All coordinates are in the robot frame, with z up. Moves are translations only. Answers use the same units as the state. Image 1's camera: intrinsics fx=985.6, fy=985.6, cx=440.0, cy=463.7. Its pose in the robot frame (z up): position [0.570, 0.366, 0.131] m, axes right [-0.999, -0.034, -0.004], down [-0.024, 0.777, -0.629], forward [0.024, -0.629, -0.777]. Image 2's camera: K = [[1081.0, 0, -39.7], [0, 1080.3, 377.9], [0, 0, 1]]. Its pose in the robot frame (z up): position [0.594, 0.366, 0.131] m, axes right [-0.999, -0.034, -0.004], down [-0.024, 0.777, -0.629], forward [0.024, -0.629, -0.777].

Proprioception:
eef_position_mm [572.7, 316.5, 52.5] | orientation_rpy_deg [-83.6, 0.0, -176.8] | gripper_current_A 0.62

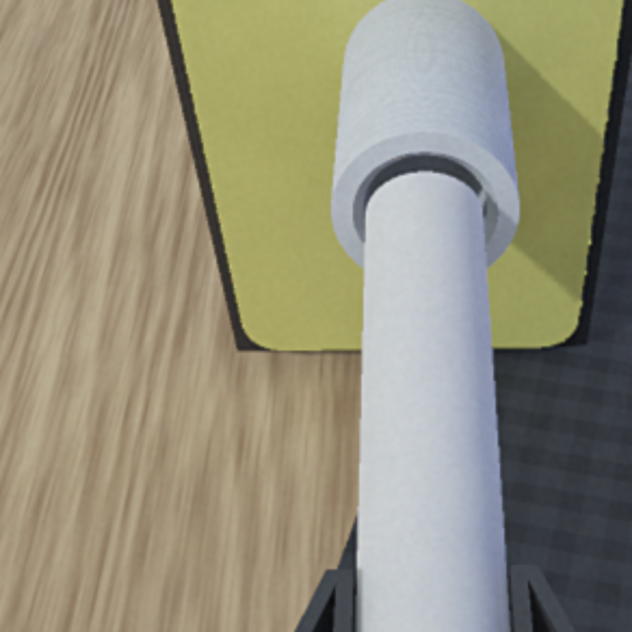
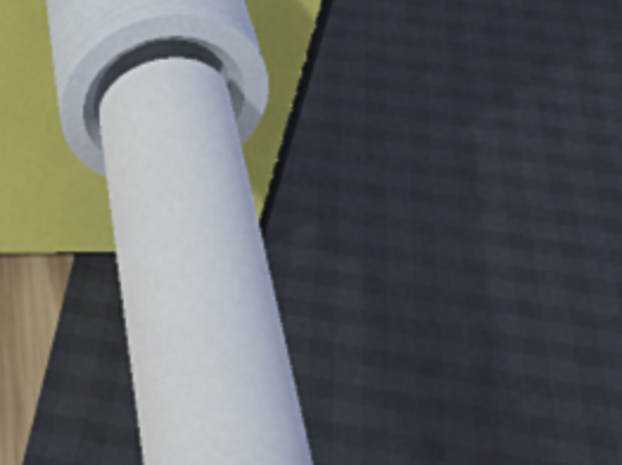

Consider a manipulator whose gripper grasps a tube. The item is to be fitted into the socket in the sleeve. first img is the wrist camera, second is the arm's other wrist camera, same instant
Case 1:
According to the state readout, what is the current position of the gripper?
[572.7, 316.5, 52.5]
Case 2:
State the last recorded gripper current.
0.62 A
